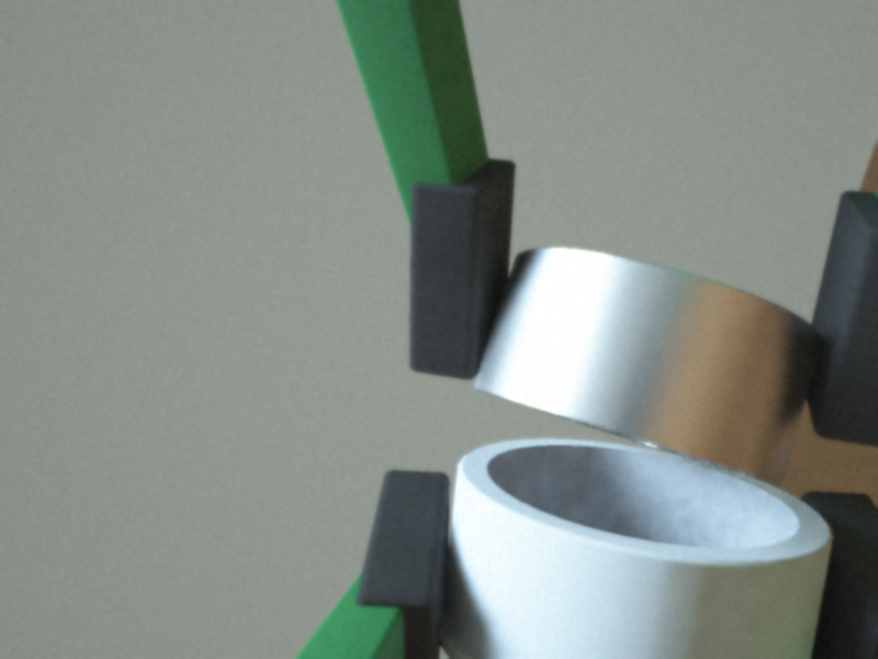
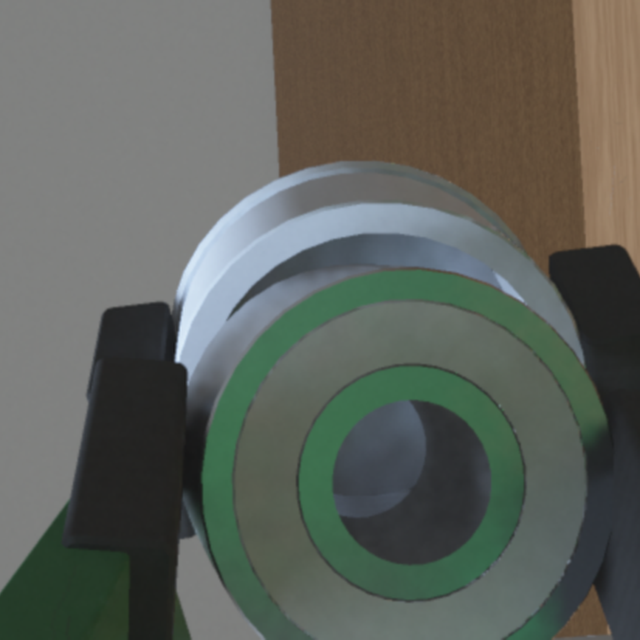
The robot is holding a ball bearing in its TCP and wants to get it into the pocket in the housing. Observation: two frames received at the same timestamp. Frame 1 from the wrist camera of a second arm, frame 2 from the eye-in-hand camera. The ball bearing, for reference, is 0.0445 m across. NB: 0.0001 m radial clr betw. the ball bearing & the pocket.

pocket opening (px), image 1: (636, 487)
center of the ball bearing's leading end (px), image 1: (620, 435)
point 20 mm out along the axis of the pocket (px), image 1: (656, 354)
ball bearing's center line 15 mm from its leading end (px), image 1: (649, 336)
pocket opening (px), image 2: (378, 403)
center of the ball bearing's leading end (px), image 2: (358, 446)
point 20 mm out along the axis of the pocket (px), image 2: (403, 468)
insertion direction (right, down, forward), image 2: [0.07, -0.17, 0.98]
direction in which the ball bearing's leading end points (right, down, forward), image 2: [-0.08, 0.06, 0.99]
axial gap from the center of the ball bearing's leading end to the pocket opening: 8 mm
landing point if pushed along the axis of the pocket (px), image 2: (350, 422)
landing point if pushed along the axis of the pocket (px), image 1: (612, 488)

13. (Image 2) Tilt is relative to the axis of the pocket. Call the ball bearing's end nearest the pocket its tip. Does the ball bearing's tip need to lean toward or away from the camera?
It needs to lean toward the camera.

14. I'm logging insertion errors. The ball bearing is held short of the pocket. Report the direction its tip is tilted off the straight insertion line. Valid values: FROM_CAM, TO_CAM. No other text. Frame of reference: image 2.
FROM_CAM

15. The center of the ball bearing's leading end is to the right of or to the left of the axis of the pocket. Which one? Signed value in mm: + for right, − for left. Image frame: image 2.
-4

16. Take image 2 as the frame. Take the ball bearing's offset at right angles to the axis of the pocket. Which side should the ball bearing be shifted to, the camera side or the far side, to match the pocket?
The camera side, 1 mm.

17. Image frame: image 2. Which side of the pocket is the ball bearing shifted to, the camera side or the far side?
The far side, 1 mm.
